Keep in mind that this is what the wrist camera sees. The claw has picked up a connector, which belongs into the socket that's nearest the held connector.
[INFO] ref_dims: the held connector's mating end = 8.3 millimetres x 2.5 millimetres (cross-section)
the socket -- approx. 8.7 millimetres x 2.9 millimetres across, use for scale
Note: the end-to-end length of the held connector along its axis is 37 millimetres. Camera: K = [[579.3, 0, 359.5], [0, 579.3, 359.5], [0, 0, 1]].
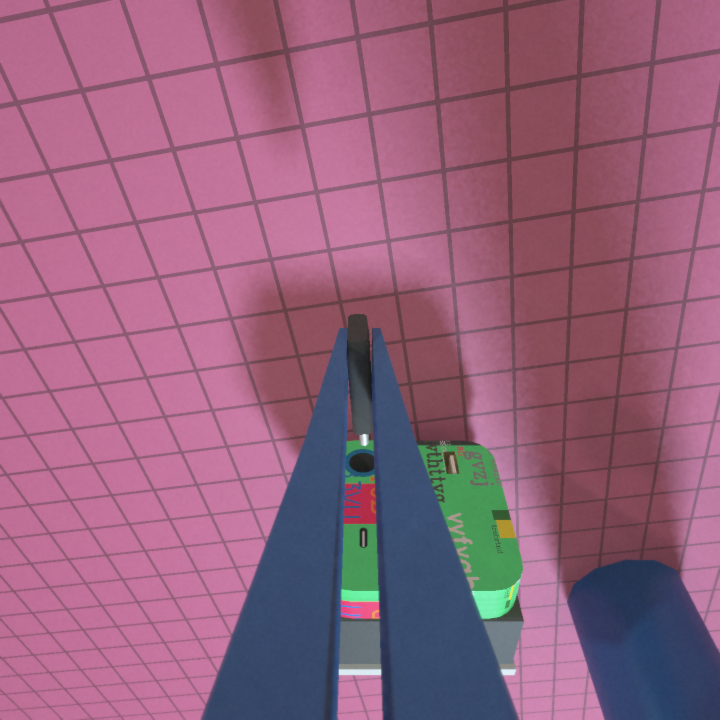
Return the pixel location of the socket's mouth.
(363, 537)
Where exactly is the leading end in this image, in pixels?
(364, 435)
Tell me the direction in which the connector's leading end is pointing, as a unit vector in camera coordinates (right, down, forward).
[0.05, 0.80, 0.59]
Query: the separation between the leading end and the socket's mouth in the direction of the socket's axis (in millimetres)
55 mm
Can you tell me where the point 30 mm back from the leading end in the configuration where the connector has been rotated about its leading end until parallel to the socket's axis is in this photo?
(364, 348)
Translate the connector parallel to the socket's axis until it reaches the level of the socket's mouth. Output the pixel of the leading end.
(363, 557)
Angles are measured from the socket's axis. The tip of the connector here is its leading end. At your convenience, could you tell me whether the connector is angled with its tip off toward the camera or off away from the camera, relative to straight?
Away
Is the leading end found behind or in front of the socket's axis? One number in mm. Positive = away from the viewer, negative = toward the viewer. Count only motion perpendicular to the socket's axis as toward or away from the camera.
-8
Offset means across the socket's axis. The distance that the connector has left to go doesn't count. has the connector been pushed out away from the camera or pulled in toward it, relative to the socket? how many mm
pulled in toward the camera, 8 mm
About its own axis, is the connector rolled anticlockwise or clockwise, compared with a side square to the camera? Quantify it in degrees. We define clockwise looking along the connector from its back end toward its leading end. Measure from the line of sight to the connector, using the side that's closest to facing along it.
clockwise, 2.2°
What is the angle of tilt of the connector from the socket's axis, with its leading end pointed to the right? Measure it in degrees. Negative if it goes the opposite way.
2.9
